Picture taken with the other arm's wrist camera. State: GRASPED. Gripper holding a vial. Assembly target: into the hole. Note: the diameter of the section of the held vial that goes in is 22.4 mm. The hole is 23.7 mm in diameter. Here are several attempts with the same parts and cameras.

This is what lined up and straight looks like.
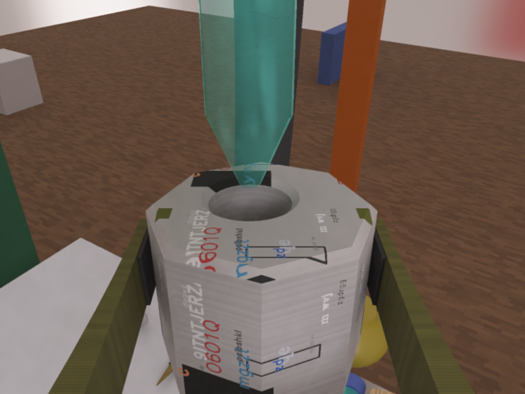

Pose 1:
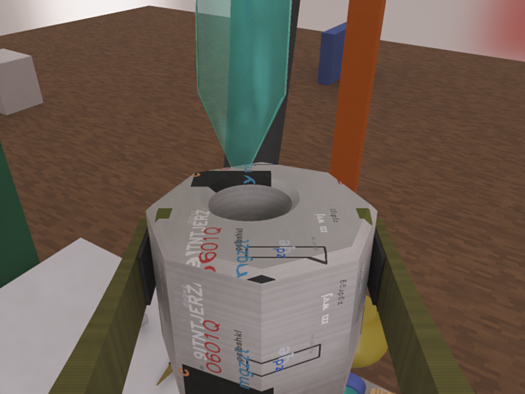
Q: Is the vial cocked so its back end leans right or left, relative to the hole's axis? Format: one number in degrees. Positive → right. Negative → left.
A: 2

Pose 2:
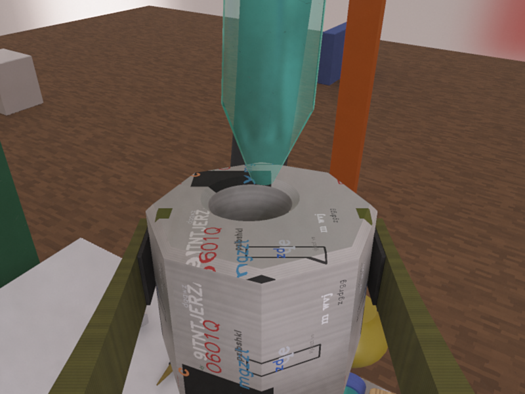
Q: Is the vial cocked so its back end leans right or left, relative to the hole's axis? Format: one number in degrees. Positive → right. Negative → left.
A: 3

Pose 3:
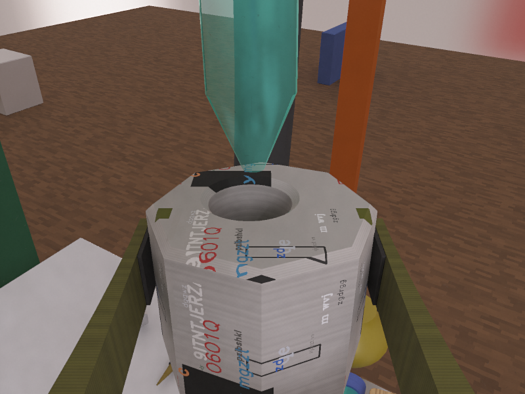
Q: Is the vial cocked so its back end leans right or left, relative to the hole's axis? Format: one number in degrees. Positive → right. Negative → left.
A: -1

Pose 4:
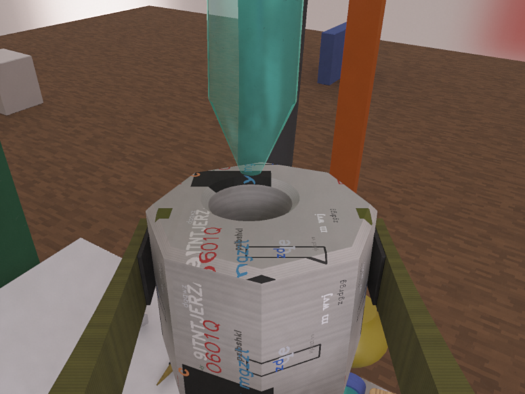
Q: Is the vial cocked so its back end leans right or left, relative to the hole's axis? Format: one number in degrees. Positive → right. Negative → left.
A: 2

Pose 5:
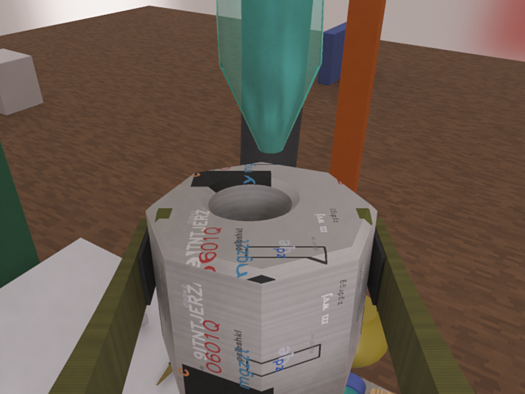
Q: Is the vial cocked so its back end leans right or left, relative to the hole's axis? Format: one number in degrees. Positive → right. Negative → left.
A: -1
